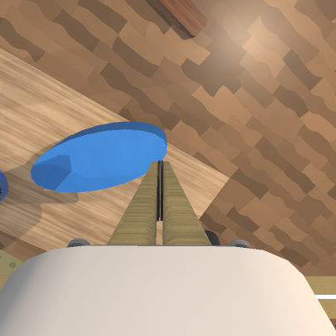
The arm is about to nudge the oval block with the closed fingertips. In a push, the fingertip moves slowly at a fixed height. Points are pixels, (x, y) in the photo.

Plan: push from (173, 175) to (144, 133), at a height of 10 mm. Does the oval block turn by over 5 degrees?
Yes

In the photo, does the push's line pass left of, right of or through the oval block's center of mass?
Right of it
